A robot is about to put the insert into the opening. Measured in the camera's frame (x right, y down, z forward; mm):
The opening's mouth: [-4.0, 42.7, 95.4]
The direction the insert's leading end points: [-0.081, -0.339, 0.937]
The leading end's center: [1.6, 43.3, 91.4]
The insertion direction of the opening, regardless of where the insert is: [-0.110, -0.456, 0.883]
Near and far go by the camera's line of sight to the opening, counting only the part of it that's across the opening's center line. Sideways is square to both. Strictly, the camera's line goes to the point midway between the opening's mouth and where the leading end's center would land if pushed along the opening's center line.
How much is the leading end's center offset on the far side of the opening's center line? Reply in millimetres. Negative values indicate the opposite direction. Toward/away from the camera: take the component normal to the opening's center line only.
-1.0
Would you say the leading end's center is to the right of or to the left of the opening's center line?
right
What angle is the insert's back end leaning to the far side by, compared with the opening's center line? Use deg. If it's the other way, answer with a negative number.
-7.5
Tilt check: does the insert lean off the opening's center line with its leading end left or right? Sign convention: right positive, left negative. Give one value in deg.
+1.1
